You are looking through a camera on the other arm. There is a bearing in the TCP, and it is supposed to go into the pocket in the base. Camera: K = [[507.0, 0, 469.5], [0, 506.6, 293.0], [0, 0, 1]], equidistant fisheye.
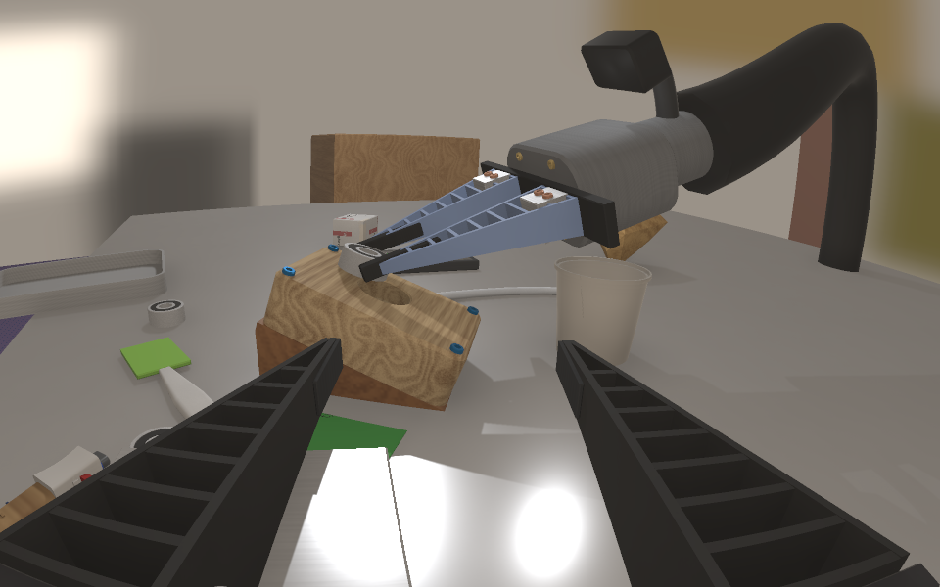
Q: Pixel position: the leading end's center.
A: (362, 271)
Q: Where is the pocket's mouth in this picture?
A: (385, 290)
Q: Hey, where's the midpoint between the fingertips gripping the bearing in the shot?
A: (355, 263)
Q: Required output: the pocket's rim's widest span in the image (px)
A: 55
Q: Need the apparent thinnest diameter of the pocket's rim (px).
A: 20
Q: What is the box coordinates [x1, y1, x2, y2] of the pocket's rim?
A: [359, 277, 410, 304]
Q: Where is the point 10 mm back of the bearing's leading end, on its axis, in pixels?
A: (368, 251)
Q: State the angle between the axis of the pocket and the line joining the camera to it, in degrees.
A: 69
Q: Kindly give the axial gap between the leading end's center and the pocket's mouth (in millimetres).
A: 1.7
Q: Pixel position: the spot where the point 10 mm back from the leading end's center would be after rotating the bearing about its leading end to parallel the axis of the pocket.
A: (368, 252)
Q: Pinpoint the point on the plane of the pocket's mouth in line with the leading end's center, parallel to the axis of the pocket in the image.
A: (361, 274)
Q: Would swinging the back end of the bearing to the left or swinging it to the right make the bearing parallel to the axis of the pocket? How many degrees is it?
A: 2° right
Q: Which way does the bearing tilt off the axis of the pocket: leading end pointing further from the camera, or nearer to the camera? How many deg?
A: 6° nearer
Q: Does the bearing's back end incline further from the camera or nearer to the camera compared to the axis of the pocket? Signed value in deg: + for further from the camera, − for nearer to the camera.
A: +6
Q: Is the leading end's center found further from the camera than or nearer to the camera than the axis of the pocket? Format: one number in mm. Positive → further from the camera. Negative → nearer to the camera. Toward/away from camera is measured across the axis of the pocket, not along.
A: +9.5
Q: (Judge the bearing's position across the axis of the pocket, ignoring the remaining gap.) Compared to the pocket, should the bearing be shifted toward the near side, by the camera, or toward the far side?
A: Toward the near side, 9.5 mm.
